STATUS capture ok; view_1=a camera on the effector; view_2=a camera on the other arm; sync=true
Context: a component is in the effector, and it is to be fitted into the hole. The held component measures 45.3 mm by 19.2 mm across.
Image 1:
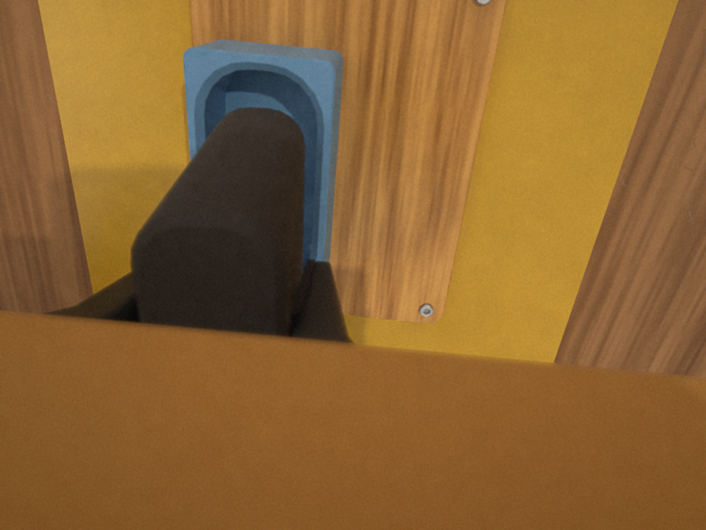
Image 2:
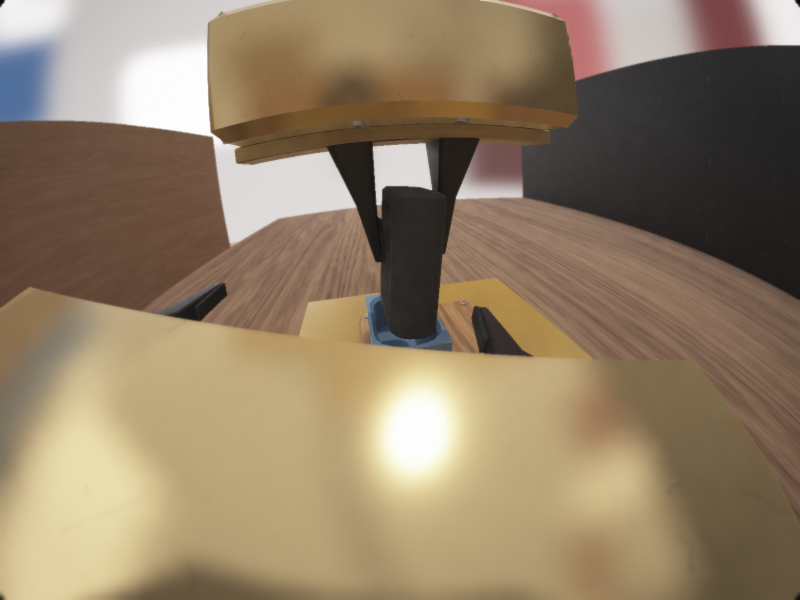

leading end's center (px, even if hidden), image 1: [262, 206]
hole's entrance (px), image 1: [259, 189]
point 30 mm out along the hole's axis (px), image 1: [220, 247]
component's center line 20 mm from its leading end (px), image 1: [250, 247]
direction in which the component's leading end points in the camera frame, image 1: [-0.04, -0.50, 0.86]
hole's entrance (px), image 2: [402, 314]
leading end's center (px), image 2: [405, 314]
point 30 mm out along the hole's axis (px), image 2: [396, 251]
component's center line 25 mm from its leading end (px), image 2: [407, 260]
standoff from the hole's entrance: 1.8 mm
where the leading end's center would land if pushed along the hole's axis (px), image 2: [405, 317]
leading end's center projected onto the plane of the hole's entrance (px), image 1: [264, 203]
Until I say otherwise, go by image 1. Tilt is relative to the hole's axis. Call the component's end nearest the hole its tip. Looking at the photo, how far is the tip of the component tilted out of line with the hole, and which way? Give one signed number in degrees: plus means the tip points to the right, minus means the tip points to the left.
-6°
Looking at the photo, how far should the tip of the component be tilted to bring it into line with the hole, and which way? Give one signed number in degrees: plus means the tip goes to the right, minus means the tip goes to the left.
6°
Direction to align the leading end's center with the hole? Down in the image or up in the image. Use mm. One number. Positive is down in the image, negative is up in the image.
-3.6
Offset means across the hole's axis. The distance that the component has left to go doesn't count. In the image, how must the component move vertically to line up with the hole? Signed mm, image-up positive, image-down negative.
+3.6 mm
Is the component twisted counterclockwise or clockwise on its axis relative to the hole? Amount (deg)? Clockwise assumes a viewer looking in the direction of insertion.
1° counterclockwise
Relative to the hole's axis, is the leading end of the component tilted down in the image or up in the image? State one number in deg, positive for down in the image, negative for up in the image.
-2
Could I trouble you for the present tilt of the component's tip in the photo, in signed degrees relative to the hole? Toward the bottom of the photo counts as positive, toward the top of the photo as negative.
-2°
